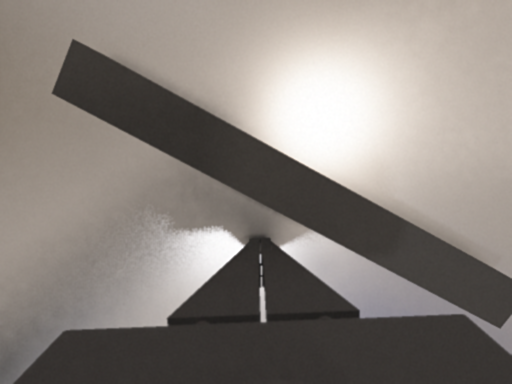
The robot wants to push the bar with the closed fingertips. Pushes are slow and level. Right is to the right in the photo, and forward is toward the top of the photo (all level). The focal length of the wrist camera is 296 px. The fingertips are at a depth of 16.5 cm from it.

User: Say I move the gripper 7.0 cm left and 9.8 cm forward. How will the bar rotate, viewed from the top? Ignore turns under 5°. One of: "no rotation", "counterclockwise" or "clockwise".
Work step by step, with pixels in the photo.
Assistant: The push goes from (260, 250) to (118, 62).
In the photo, it goes mostly up.
The center of mass is at (303, 192).
The push's line passes left of the center of mass.
Pushing up, left of the center of mass, turns it clockwise.
Answer: clockwise
